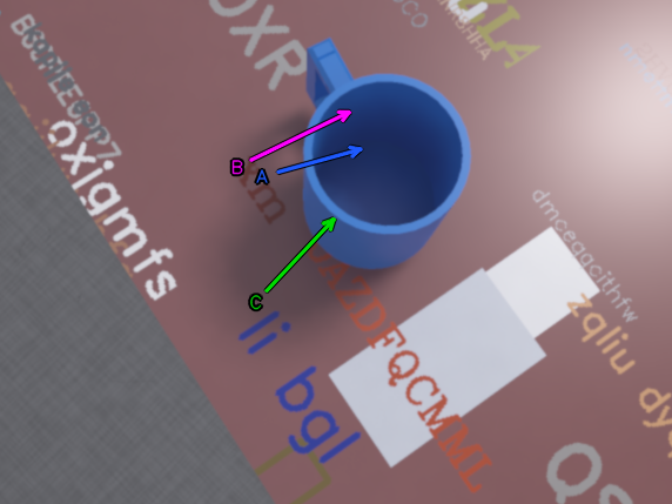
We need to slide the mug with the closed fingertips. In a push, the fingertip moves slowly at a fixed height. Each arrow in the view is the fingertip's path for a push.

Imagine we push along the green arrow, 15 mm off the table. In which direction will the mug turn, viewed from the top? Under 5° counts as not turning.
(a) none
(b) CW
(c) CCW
a
